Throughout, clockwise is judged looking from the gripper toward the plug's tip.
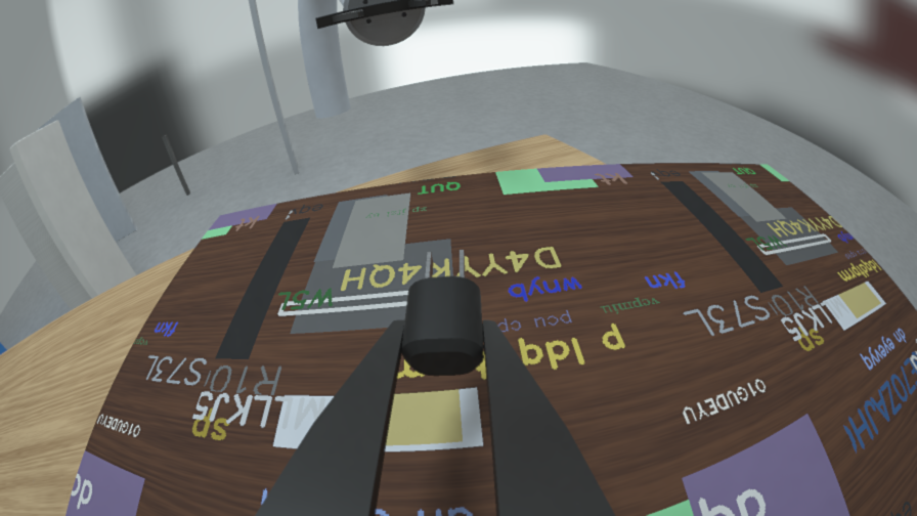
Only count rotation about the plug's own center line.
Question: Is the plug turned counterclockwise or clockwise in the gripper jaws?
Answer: counterclockwise
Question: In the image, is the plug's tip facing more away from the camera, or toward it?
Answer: away
